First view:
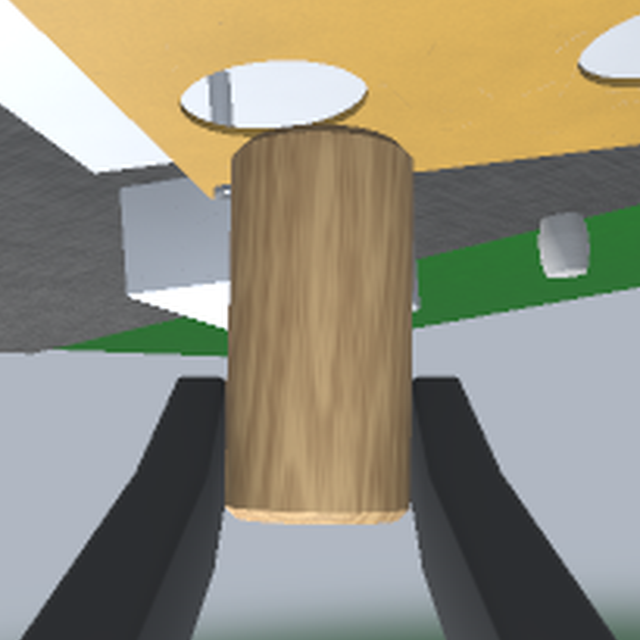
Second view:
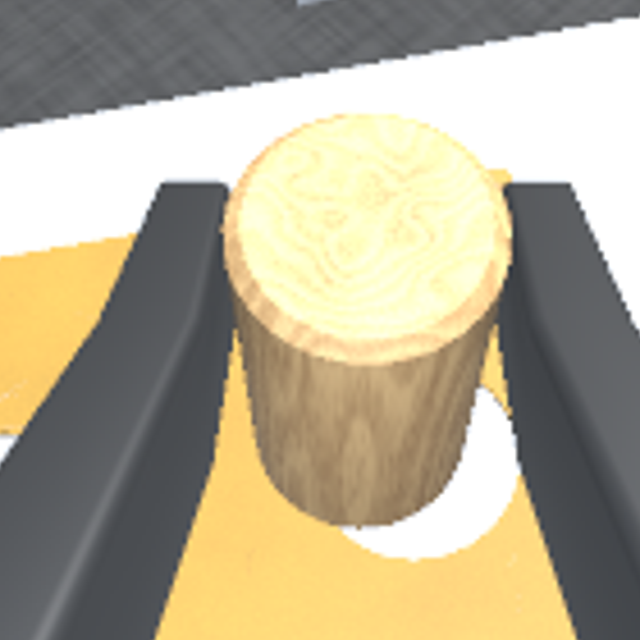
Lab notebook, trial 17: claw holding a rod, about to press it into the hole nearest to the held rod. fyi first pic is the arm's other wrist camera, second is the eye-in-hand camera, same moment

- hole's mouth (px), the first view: (274, 103)
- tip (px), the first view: (323, 153)
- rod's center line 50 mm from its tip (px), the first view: (318, 439)
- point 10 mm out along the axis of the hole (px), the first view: (278, 159)
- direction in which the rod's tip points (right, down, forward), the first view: [0.02, -1.00, 0.05]
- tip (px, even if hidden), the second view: (360, 429)
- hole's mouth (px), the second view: (414, 455)
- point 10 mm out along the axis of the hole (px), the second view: (411, 432)
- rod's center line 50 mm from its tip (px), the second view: (365, 278)
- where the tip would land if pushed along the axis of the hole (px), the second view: (365, 450)
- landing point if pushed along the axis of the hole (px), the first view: (318, 101)

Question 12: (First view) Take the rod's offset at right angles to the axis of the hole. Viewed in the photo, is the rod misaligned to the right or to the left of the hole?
Right

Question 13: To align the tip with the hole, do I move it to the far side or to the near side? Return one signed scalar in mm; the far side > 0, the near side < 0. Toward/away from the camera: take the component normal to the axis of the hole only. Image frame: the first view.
-1.1

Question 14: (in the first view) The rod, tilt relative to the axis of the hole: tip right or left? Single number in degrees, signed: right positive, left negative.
5
